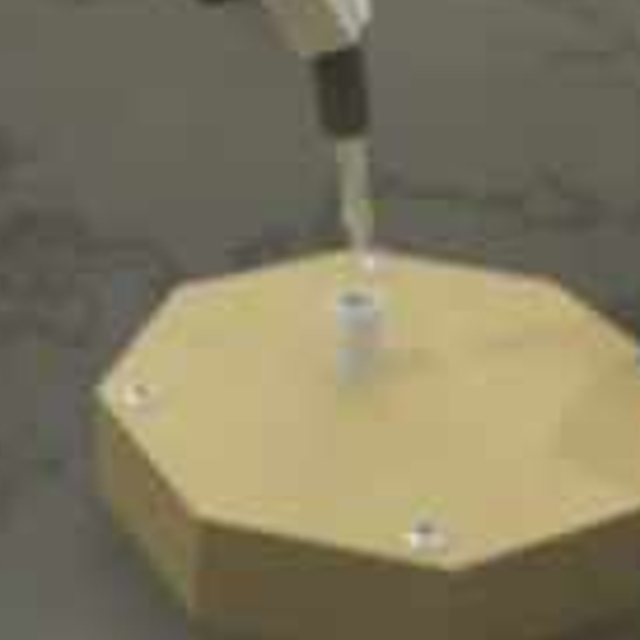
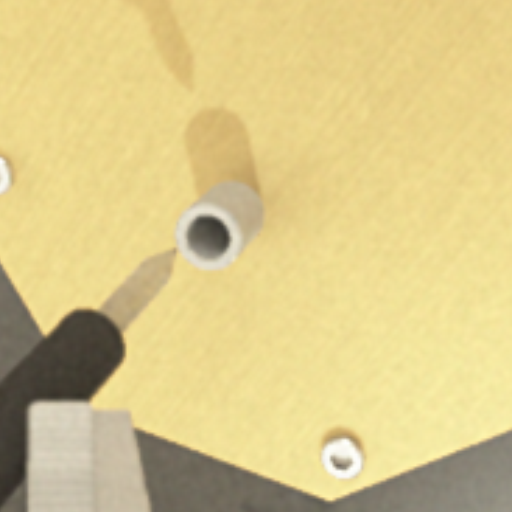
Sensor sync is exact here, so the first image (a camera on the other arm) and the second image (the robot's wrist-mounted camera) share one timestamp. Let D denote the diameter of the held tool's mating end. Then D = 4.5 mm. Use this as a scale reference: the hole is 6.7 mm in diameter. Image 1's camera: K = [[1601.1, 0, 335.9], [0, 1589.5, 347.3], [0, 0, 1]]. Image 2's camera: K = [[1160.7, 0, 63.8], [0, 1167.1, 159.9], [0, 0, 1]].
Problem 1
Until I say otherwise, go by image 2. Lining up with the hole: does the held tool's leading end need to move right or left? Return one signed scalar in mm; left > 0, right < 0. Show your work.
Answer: Leading end at [175, 249], hole at [207, 237]
Gap along the axis ≈ 8.1 mm
Pushed straight in, it lands at [192, 234]
Its miss has a component of 15.3 px left
Scale that way ≈ 6.64 px/mm
Offset = 15.3 / 6.64 = 2.3 mm
Final answer: -2.3

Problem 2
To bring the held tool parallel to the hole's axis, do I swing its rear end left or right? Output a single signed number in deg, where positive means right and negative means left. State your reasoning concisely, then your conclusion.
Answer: Leading end at [175, 249]
30 mm back along its center line: [75, 359]
If it were straight, that would be at [96, 323]
The difference has a component of 23.2 px left
At about 7.91 px/mm, that's 23.2 / 7.91 = 2.9 mm
Its rear end leans asin(2.9 / 30) = 6° that way, so its leading end points right
Final answer: 6

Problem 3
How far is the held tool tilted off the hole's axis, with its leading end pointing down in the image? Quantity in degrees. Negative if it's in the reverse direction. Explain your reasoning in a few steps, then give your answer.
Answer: Leading end at [175, 249]
30 mm back along its center line: [75, 359]
If it were straight, that would be at [96, 323]
The difference has a component of 42.5 px down in the image
At about 7.93 px/mm, that's 42.5 / 7.93 = 5.4 mm
Its rear end leans asin(5.4 / 30) = 10° that way, so its leading end points up in the image
Final answer: -10
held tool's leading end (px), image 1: [362, 255]
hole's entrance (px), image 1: [357, 299]
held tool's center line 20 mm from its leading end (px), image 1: [349, 152]
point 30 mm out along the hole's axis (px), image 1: [367, 151]
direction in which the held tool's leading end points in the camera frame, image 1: [0.12, 0.91, 0.40]
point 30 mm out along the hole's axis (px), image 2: [138, 305]
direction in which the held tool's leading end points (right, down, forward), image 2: [0.48, -0.38, 0.80]
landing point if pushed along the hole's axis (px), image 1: [359, 294]

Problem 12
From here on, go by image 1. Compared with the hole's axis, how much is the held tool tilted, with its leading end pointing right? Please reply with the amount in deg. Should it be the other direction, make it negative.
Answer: 10

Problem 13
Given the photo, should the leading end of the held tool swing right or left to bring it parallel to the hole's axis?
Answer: left
